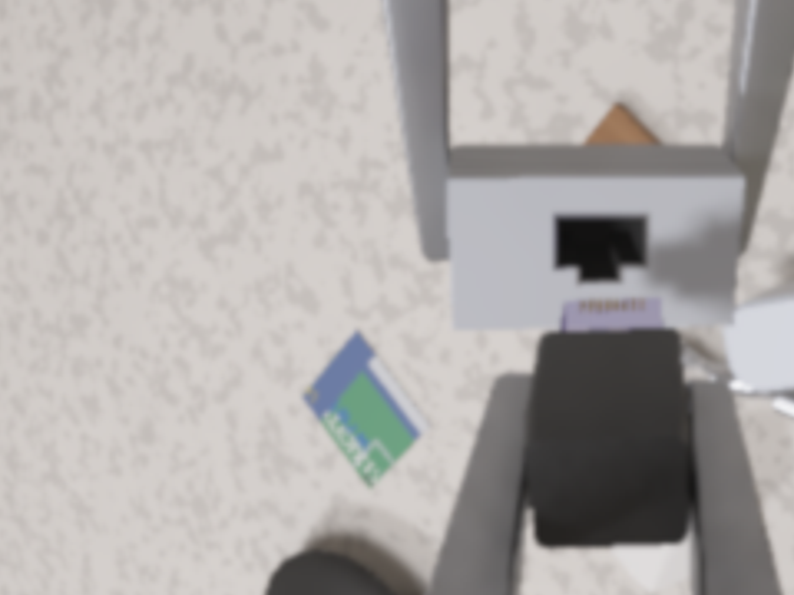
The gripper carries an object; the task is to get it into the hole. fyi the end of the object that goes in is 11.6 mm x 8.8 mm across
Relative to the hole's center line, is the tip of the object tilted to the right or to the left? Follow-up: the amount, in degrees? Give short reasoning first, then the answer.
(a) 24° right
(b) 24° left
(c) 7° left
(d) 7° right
Tip at (613, 323)
30 mm back along its center line: (609, 450)
If it were straight, that would be at (650, 447)
The difference has a component of 40.7 px to the left
At about 10.4 px/mm, that's 40.7 / 10.4 = 3.9 mm
Its rear end leans asin(3.9 / 30) = 7° that way, so its tip points to the right
So: d
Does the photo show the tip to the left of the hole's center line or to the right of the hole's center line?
Left
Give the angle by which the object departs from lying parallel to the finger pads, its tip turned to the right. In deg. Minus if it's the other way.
0
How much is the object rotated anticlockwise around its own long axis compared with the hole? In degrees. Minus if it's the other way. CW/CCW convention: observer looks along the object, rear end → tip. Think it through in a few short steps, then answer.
Across its tip, its midline runs from (565, 324) to (661, 321)
Matched to the hole, that would run from (565, 321) to (661, 324)
So it's rolled about 5° anticlockwise
So: 5
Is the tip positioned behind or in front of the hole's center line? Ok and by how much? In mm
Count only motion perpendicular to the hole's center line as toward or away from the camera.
4.0 mm behind
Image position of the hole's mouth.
(600, 241)
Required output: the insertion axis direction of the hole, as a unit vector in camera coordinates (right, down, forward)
[-0.14, -0.38, 0.91]
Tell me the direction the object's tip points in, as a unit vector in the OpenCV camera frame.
[0.00, -0.39, 0.92]
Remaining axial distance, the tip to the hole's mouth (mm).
17.7 mm
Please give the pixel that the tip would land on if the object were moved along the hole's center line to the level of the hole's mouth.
(598, 270)
